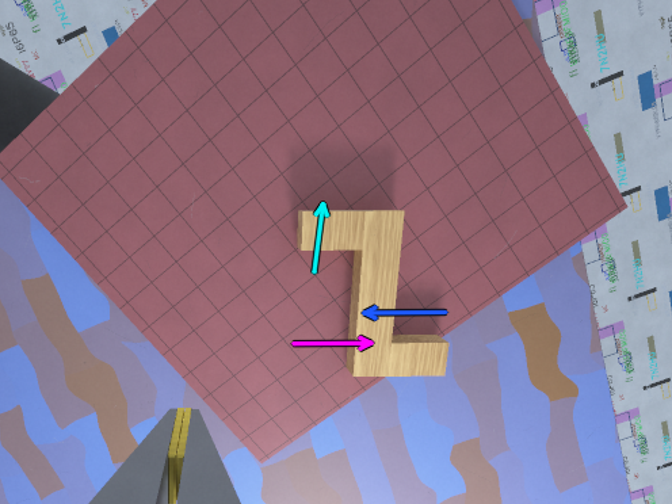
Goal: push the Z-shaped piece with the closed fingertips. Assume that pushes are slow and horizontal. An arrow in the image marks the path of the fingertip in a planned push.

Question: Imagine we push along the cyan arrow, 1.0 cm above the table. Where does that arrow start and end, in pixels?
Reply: From (314, 272) to (323, 204)

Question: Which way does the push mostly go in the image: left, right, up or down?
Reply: up

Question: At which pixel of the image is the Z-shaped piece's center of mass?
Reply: (373, 294)

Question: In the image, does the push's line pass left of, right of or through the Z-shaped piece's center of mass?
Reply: Left of it

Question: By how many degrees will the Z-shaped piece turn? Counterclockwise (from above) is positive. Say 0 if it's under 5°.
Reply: -17
